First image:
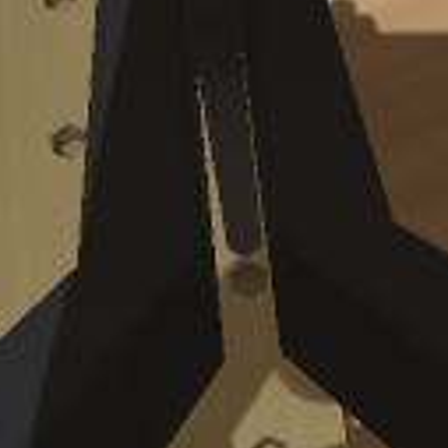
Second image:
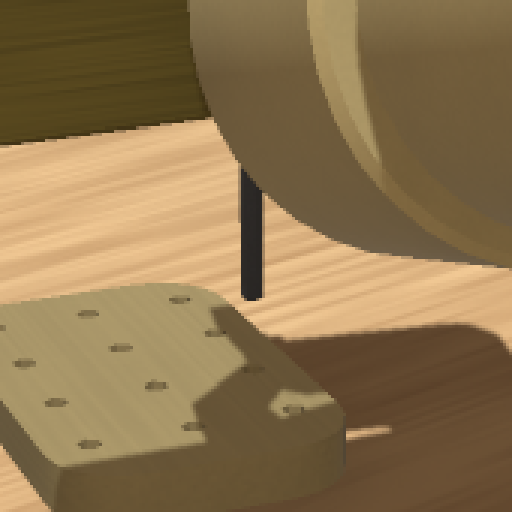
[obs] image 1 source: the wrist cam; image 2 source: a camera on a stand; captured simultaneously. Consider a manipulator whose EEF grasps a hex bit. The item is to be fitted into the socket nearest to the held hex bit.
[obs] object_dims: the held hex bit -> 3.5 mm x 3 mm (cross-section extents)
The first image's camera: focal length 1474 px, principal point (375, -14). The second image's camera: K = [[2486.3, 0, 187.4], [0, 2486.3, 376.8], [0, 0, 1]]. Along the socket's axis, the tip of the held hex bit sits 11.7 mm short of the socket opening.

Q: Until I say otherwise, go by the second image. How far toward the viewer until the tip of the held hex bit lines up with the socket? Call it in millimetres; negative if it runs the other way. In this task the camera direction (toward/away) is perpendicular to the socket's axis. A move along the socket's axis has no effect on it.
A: 0.0
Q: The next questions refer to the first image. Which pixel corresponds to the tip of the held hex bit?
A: (243, 239)
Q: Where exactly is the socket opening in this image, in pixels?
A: (248, 279)
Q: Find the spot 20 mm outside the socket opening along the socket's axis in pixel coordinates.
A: (237, 206)
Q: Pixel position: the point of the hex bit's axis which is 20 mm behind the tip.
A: (232, 152)
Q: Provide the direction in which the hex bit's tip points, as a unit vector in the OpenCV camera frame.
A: [-0.03, 0.47, 0.88]
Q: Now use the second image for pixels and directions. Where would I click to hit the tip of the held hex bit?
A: (252, 297)
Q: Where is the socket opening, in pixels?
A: (252, 369)
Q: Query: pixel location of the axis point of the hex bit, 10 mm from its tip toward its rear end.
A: (251, 235)
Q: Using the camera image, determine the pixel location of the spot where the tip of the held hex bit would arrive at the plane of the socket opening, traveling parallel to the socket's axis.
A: (253, 369)
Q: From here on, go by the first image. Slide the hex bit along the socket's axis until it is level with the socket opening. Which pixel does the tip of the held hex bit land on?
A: (249, 279)
